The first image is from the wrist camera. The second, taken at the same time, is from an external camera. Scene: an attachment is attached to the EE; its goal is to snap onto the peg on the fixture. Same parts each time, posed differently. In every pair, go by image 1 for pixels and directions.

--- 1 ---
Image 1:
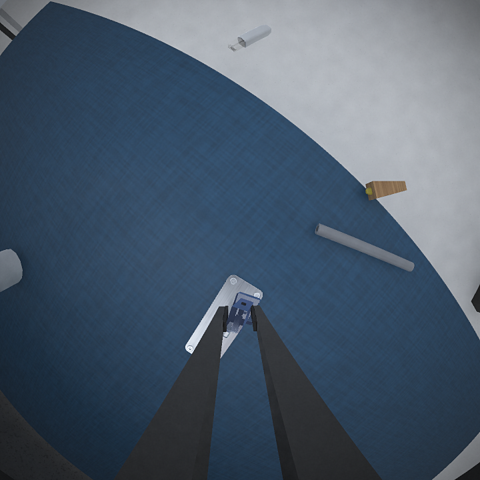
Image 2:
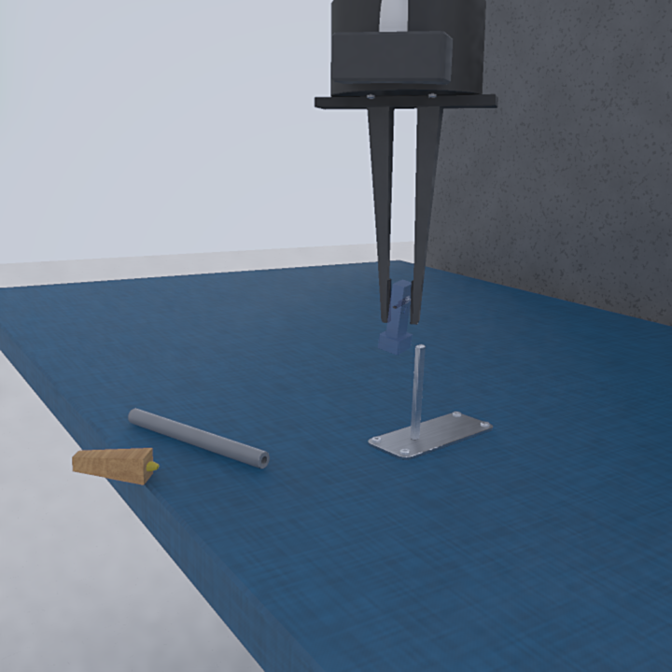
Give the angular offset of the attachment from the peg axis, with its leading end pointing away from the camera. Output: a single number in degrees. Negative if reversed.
7

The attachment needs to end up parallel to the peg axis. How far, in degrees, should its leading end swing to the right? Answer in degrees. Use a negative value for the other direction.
-7

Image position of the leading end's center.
[245, 306]

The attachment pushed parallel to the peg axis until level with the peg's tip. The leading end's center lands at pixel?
[245, 306]

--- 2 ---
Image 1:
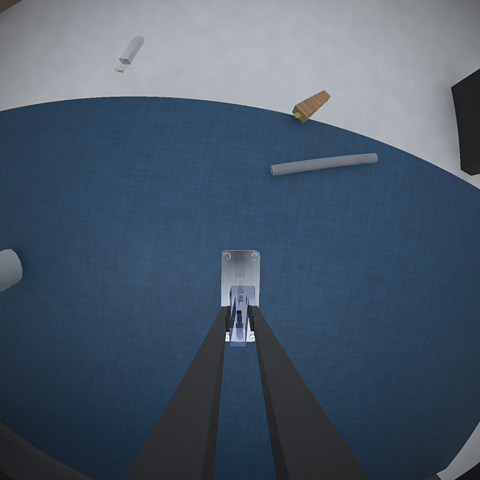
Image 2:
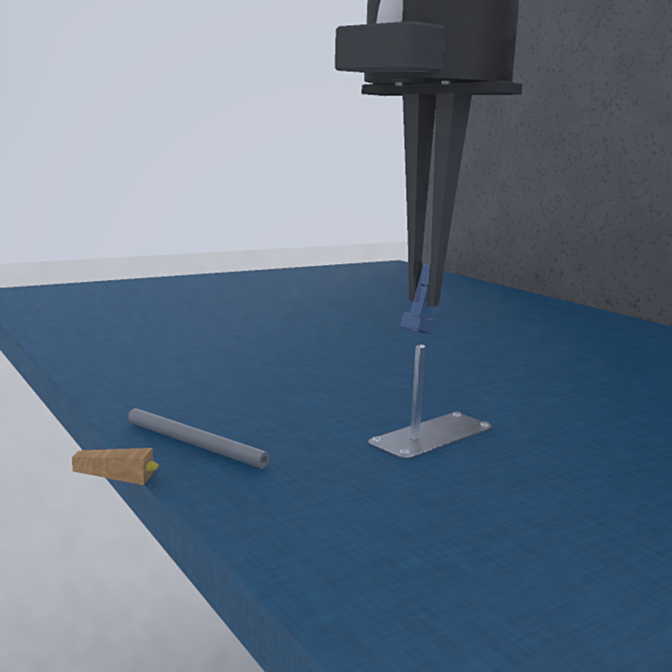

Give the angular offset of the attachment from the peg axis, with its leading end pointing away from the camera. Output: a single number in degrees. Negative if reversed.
-12

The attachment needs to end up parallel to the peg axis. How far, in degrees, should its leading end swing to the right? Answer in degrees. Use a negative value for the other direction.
-6

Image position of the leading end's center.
[243, 297]

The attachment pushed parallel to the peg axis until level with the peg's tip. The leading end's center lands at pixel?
[242, 293]

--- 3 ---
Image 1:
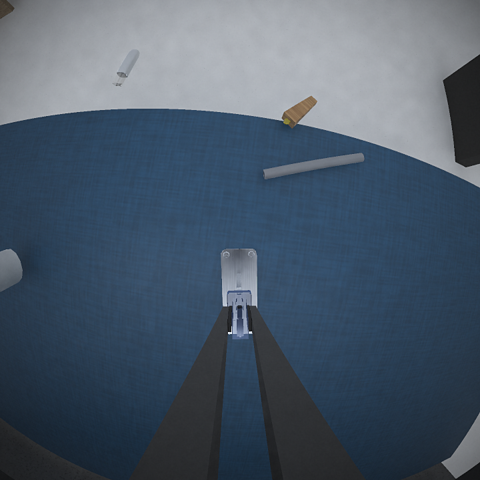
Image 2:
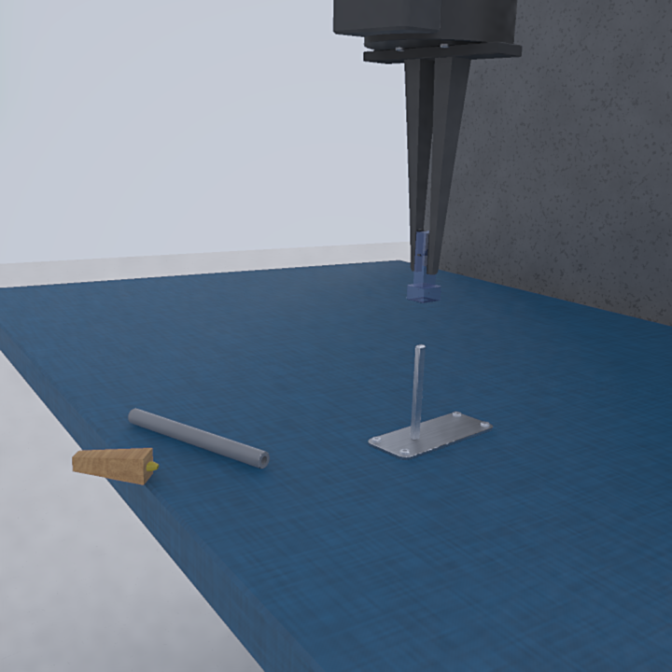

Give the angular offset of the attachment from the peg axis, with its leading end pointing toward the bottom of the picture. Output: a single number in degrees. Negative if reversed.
0

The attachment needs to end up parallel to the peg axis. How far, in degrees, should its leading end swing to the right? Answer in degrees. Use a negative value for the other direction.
0

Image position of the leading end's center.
[239, 302]

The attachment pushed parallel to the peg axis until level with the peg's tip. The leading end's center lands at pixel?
[239, 291]
